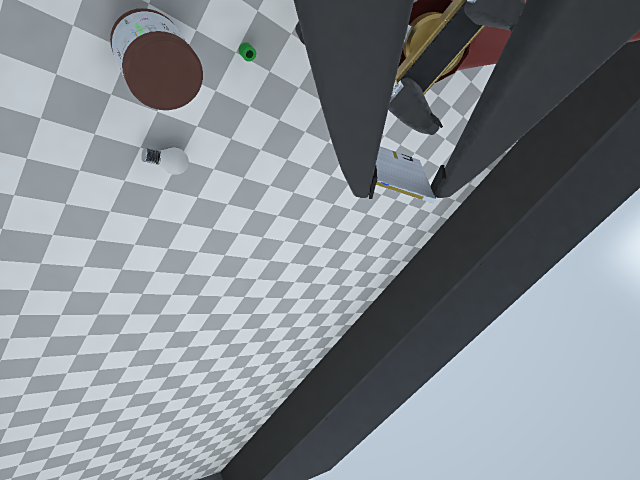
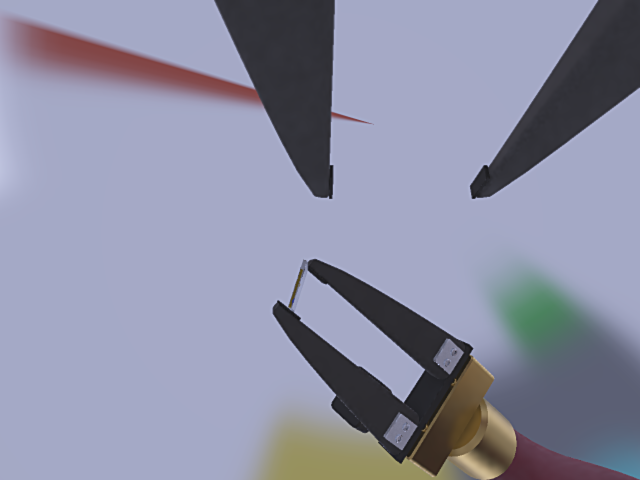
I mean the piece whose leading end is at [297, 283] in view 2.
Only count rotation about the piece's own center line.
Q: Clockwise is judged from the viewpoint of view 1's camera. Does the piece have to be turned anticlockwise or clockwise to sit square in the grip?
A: anticlockwise
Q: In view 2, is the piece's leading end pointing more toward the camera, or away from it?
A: toward
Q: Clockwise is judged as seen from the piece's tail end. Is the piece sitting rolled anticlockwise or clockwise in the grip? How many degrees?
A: 19.9° clockwise
